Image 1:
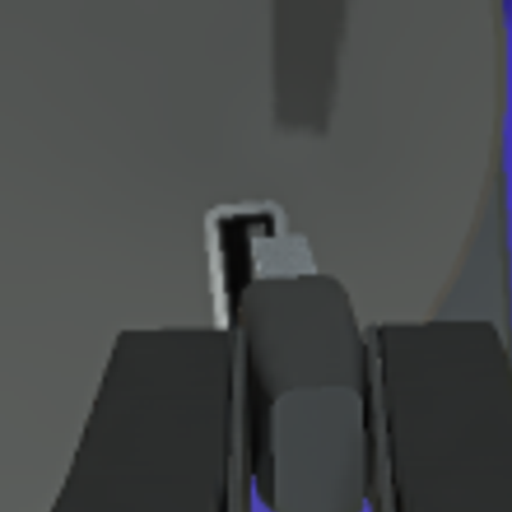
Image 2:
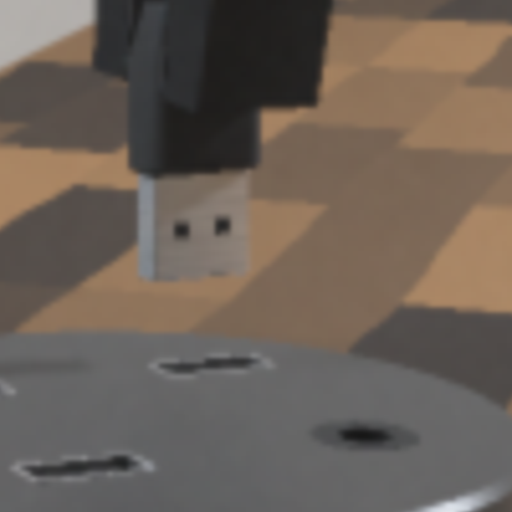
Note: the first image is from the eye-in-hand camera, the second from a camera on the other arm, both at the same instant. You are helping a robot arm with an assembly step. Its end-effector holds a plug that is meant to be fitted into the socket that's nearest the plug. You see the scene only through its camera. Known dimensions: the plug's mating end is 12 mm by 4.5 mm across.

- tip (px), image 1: (281, 303)
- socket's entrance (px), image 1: (251, 280)
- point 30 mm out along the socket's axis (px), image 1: (258, 431)
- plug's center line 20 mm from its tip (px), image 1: (304, 399)
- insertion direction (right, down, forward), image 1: [-0.01, -0.40, 0.92]
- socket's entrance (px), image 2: (212, 365)
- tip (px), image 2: (192, 275)
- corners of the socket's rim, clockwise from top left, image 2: (154, 365), (247, 355), (269, 365), (175, 375)
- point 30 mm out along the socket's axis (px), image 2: (229, 102)
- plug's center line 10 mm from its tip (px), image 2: (193, 187)
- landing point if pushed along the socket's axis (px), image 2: (187, 361)
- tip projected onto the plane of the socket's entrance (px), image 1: (278, 258)

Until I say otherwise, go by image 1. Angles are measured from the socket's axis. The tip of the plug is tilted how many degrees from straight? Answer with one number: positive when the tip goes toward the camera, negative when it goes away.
-2°

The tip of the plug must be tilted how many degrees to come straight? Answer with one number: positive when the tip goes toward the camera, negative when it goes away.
+2°

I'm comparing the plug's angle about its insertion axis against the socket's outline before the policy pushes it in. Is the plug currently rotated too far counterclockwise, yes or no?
No.

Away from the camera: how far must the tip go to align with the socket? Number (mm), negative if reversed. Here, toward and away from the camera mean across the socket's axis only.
+1.9

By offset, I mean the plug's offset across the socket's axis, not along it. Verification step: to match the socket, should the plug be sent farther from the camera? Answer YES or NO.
YES

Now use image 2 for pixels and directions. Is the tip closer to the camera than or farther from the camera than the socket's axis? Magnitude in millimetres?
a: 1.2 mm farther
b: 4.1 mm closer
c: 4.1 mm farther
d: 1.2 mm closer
a
